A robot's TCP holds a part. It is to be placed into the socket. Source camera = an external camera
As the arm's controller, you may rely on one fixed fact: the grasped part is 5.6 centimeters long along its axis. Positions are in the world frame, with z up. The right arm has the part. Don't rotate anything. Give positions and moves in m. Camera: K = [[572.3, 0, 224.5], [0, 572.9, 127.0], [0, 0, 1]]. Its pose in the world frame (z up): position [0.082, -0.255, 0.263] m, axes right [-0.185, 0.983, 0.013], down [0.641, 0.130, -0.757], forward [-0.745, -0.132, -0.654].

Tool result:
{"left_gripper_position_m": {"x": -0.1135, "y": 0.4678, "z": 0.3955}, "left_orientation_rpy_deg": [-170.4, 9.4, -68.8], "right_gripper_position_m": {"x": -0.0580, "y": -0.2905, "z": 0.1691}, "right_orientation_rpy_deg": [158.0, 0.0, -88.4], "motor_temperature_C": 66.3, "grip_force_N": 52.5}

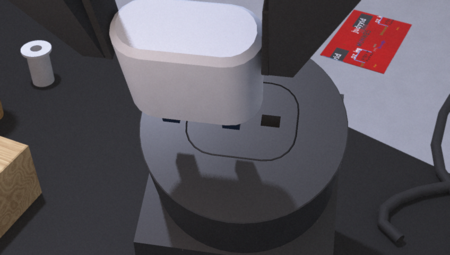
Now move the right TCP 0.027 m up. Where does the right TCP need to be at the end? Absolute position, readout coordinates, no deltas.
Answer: {"x": -0.0580, "y": -0.2905, "z": 0.1961}
